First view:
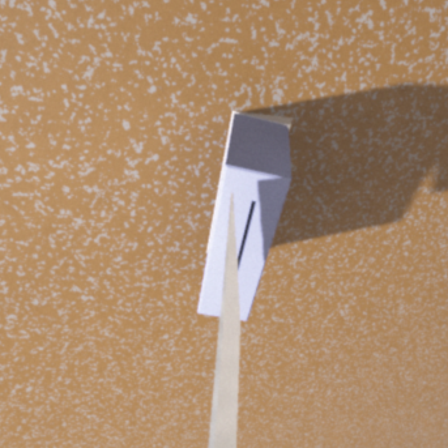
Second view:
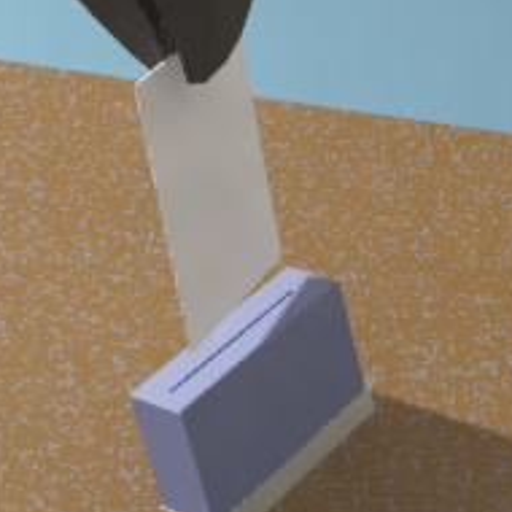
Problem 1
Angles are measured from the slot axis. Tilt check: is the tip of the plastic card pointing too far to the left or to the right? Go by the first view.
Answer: left
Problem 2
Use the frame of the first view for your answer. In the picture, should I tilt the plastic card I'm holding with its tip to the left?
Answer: No
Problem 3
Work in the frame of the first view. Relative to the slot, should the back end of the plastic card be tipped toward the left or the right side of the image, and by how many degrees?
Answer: Toward the left side, 2 degrees
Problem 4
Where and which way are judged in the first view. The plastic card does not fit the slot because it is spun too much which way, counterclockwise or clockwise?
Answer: counterclockwise
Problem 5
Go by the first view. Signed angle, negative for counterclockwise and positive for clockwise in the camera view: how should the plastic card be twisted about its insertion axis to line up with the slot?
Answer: 13°
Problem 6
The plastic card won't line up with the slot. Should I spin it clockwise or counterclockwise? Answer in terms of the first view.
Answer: Spin it 13° clockwise.
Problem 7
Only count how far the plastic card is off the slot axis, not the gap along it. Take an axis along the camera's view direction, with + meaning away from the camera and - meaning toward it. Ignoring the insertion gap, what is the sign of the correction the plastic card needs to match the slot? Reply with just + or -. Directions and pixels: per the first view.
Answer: +
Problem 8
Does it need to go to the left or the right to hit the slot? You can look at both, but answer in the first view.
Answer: right
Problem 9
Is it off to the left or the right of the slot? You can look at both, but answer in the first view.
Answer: left
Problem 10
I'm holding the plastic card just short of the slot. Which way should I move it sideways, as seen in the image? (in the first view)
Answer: Right.
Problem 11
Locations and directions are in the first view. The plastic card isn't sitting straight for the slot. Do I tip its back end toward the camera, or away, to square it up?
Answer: Away
